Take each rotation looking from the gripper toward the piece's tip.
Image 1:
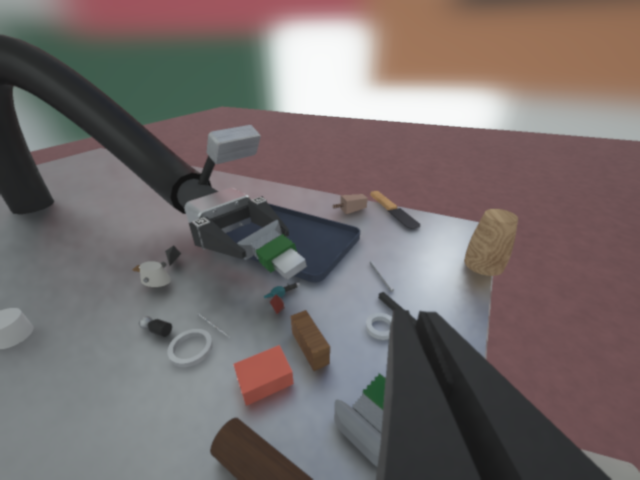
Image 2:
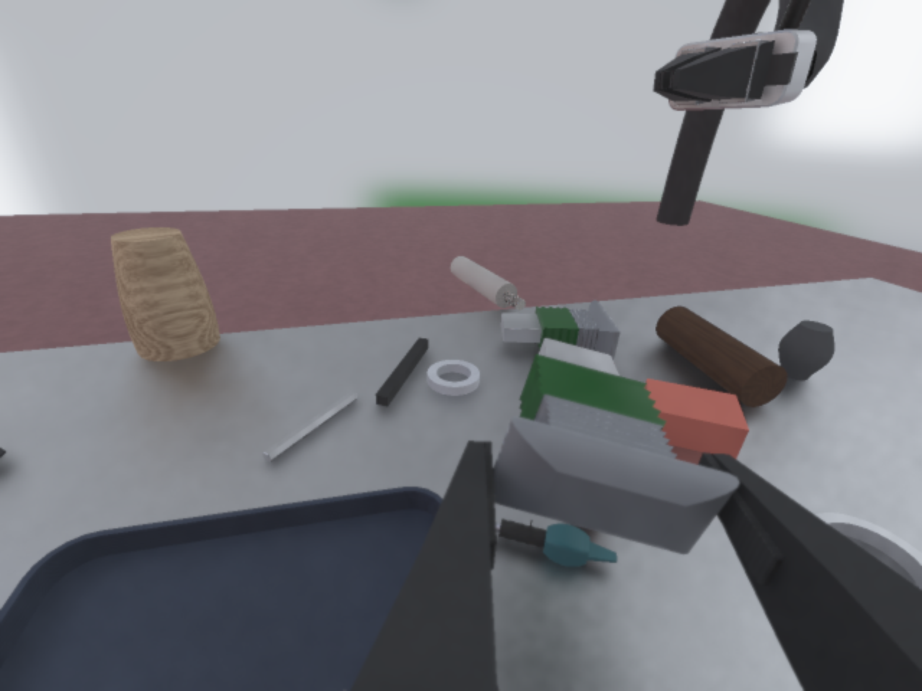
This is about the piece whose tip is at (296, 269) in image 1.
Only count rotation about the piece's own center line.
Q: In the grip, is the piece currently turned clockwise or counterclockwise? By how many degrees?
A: clockwise, 11°
